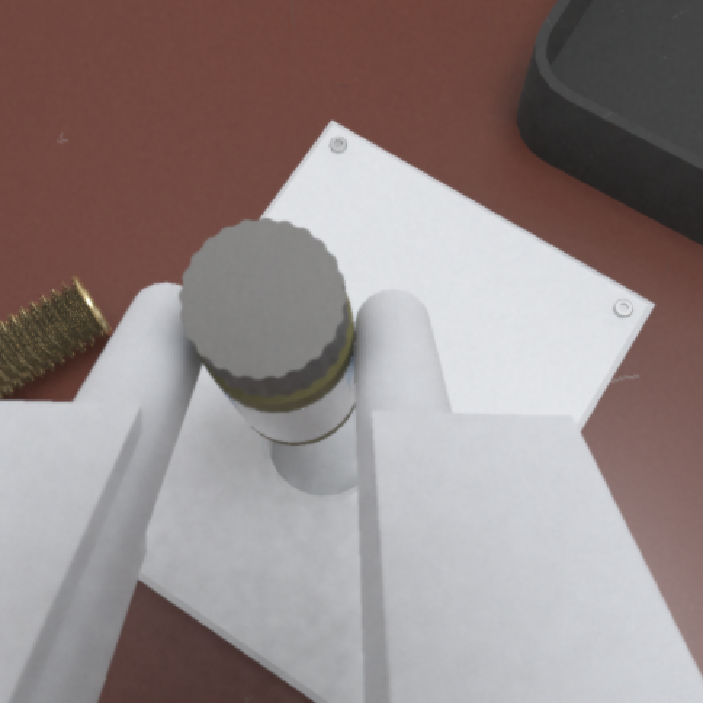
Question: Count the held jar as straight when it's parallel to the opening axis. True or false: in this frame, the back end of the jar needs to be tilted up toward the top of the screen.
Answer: True
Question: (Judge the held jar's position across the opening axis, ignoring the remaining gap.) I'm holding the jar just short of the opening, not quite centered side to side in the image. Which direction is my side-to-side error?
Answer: Leftward.
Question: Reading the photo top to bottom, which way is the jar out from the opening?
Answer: Toward the top
